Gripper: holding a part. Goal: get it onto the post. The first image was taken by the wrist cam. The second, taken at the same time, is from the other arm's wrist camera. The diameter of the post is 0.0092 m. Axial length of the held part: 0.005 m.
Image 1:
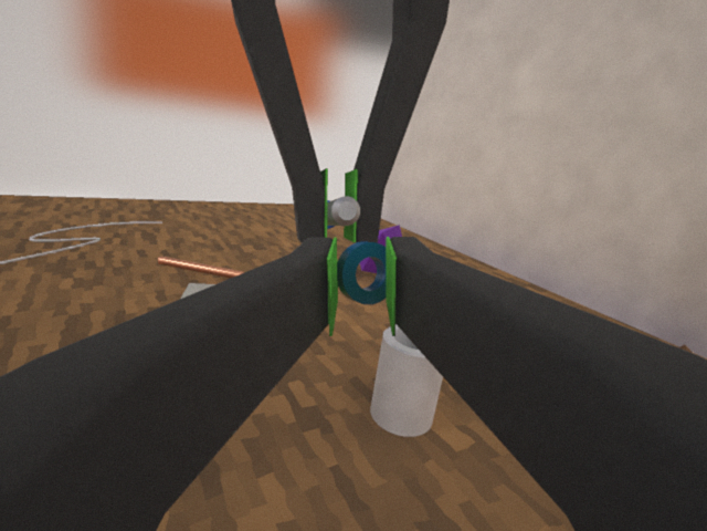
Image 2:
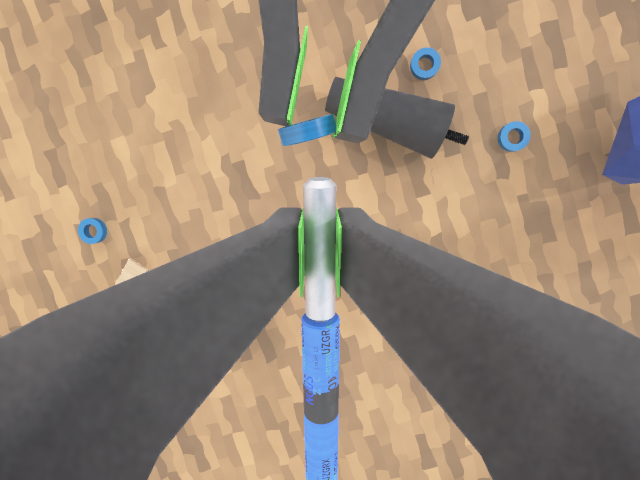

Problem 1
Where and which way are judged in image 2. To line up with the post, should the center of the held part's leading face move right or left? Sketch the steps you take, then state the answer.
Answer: Leading end at (309, 138), post at (319, 178)
Gap along the axis ≈ 9.4 mm
Pushed straight on, it lands at (310, 168)
Its miss has a component of 8.9 px left
Scale that way ≈ 3.37 px/mm
Offset = 8.9 / 3.37 = 2.6 mm
So: Right
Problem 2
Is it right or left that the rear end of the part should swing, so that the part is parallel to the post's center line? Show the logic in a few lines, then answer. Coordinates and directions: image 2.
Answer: Leading end at (309, 138)
10 mm back along its center line: (301, 105)
If it were straight, that would be at (309, 104)
The difference has a component of 8.1 px left
At about 3.31 px/mm, that's 8.1 / 3.31 = 2.4 mm
Its rear end leans asin(2.4 / 10) = 14° that way, so its leading end points right
So: Right
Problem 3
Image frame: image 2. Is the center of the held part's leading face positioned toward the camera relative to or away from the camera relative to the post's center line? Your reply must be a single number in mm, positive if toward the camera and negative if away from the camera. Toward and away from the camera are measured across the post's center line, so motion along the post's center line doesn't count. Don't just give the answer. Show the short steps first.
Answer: Leading end at (309, 138), post at (319, 178)
Gap along the axis ≈ 9.4 mm
Pushed straight on, it lands at (310, 168)
Its miss has a component of 10.3 px away from the camera
Scale that way ≈ 0.56 px/mm
Offset = 10.3 / 0.56 = 18.4 mm
So: -18.4
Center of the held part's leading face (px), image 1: (362, 271)
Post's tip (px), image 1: (347, 210)
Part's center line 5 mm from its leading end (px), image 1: (370, 273)
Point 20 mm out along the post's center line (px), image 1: (361, 208)
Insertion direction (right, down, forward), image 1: [-0.21, -0.10, 0.97]
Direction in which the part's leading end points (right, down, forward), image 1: [-0.44, -0.09, 0.89]
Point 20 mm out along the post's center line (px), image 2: (318, 100)
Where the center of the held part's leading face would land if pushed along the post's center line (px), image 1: (355, 268)
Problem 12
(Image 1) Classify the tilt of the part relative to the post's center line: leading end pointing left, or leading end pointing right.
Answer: Left
